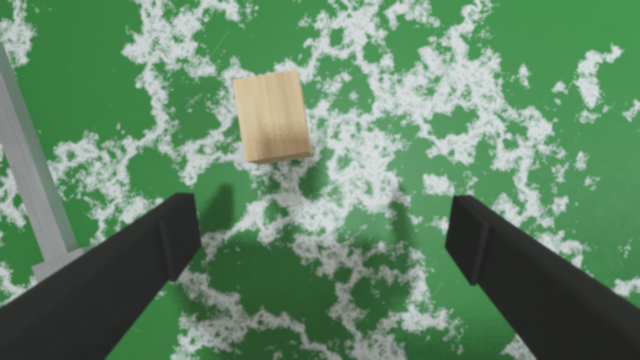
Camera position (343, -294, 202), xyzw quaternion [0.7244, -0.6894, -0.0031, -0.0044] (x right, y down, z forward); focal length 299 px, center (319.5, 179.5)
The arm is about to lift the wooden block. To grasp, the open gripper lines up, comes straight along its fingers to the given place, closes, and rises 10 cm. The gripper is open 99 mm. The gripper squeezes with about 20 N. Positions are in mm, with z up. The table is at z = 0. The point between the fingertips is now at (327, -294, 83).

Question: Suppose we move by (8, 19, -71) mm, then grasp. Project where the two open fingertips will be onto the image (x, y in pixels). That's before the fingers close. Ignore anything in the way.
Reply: (216, 190) and (372, 191)

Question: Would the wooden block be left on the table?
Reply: Yes

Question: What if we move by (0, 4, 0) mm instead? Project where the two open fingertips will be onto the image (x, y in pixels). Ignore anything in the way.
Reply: (189, 218) and (438, 221)

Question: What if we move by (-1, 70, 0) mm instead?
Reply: (26, 211) and (272, 214)
